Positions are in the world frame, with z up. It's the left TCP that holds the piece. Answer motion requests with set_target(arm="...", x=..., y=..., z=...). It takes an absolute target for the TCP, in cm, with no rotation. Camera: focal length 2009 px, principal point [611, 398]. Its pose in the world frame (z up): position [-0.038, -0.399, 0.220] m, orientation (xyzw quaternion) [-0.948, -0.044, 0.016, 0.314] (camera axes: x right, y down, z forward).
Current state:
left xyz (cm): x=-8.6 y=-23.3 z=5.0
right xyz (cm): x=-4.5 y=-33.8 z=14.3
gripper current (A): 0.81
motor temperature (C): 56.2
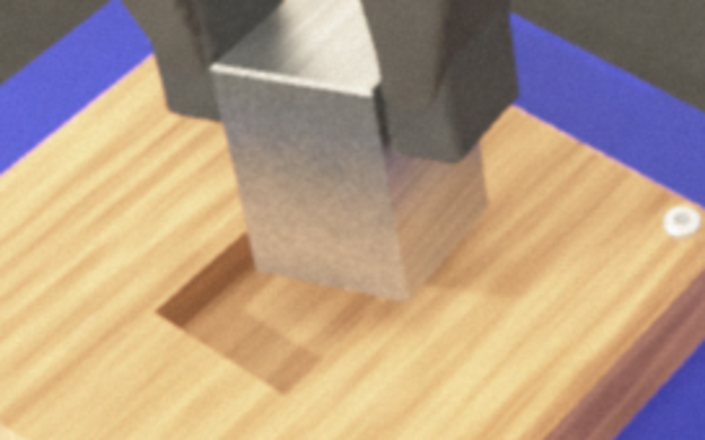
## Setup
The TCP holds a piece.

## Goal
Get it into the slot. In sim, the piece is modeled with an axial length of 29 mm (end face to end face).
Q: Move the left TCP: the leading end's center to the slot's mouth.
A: set_target(arm="left", x=-9.8, y=-23.9, z=4.5)
